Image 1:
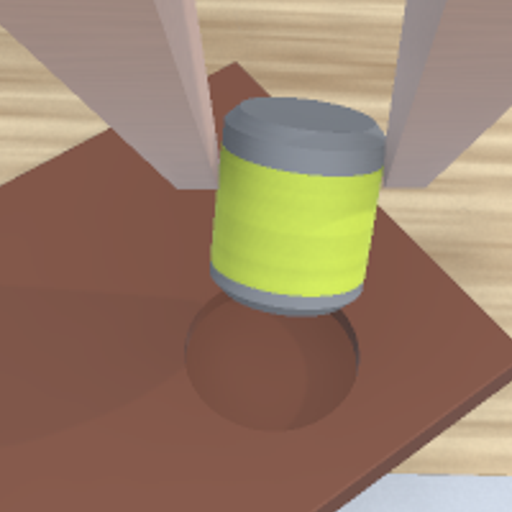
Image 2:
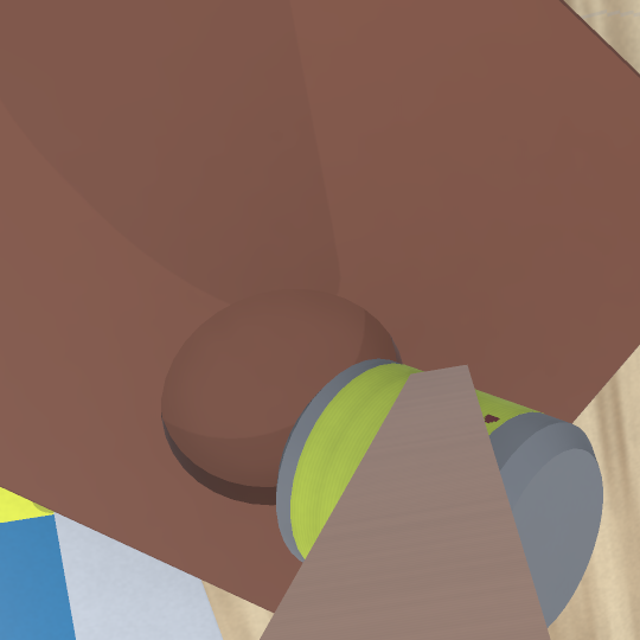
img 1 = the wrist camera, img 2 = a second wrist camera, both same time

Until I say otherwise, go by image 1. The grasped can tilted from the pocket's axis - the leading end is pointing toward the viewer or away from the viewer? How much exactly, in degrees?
Toward, 35°

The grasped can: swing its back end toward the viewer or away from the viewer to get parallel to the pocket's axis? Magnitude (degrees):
Toward, 35°

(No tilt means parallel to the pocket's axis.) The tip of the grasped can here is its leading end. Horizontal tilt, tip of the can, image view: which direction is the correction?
Right

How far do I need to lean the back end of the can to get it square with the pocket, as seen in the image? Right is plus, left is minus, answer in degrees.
-2°

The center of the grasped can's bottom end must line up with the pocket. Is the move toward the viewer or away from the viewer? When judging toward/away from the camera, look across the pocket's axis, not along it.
Toward

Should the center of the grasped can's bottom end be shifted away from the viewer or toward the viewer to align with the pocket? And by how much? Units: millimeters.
Toward, 3.8 mm

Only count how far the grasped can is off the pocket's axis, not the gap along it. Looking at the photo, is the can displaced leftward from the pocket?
No

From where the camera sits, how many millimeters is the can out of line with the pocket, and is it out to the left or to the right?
1.0 mm, to the right
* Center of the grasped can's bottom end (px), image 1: (284, 289)
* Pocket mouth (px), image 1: (272, 352)
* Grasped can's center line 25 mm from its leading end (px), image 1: (306, 129)
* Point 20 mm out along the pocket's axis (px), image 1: (278, 285)
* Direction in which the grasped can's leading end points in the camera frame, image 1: [-0.13, 0.88, 0.47]
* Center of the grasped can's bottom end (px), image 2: (343, 457)
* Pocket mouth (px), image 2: (287, 401)
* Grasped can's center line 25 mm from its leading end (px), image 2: (530, 538)
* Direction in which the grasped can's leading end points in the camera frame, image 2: [-0.80, -0.24, 0.55]
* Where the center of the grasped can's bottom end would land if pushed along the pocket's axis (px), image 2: (320, 401)
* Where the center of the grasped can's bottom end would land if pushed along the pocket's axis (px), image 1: (280, 333)

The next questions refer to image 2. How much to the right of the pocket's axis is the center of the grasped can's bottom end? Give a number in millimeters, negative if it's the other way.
3.6

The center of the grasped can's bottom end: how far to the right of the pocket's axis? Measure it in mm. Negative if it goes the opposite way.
3.6

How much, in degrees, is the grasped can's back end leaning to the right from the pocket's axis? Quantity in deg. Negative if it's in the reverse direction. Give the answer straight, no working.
34
